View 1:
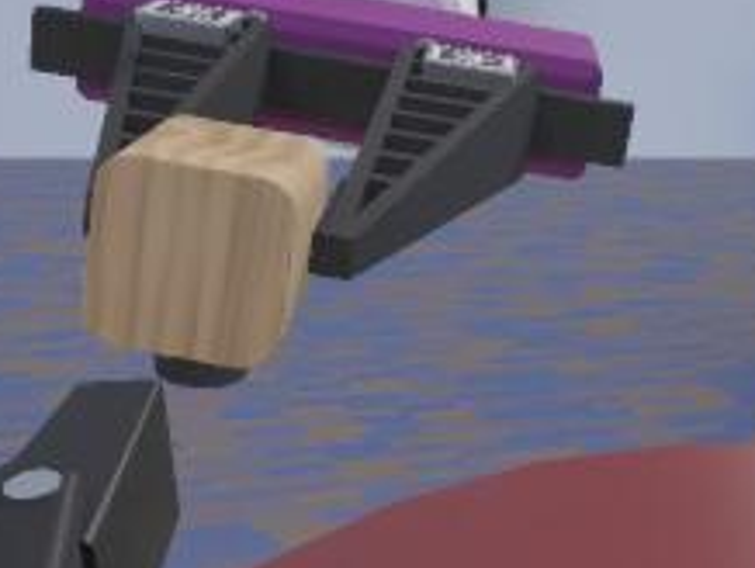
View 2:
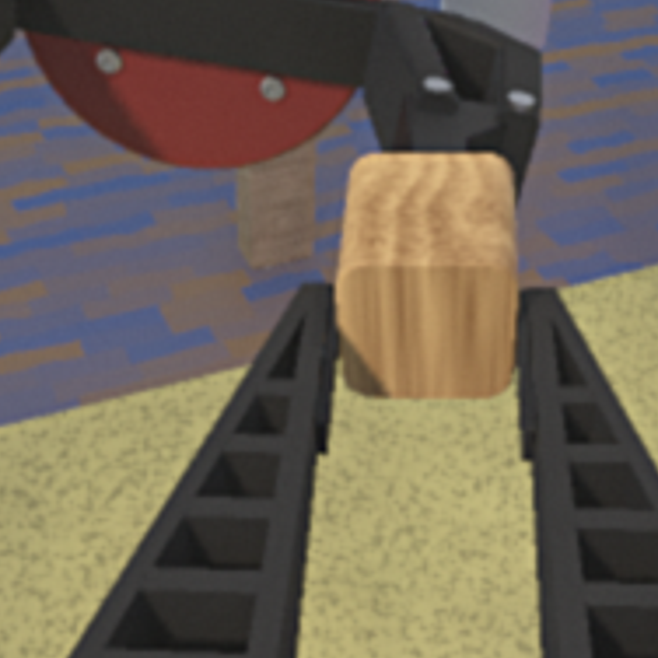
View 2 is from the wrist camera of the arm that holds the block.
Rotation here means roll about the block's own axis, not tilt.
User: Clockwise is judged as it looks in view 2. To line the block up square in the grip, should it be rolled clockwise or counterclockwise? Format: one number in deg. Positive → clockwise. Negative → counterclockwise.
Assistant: 1
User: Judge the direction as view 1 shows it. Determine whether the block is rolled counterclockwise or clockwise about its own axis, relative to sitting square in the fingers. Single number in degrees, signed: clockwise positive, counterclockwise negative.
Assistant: 1
